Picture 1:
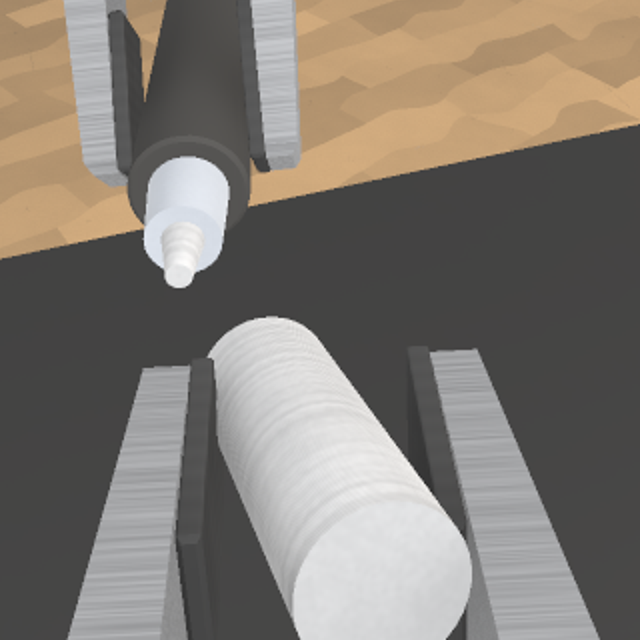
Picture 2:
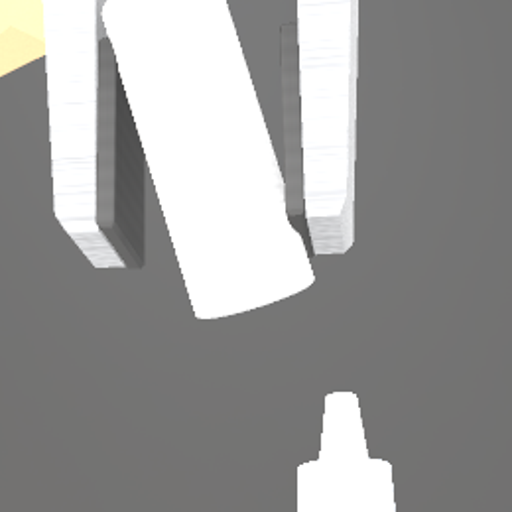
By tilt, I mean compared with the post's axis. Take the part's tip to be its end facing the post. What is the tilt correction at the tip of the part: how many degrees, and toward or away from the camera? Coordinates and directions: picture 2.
12° toward the camera
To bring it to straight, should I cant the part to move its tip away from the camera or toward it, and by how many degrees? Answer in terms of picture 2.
Tip toward the camera, 12°
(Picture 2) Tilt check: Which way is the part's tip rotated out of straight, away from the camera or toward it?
The tip is rotated 12° away from the camera.
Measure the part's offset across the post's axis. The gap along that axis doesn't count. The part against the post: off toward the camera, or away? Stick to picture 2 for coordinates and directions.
away
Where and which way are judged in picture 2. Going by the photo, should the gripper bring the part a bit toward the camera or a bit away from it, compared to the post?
A bit toward the camera, 5.6 mm.
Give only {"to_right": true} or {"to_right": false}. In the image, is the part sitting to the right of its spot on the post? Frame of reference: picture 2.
{"to_right": false}
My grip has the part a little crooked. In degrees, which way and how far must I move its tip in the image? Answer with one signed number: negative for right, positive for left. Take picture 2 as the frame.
16°
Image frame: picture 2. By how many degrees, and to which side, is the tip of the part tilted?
16° to the right
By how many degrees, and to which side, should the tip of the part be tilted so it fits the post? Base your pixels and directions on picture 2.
16° to the left
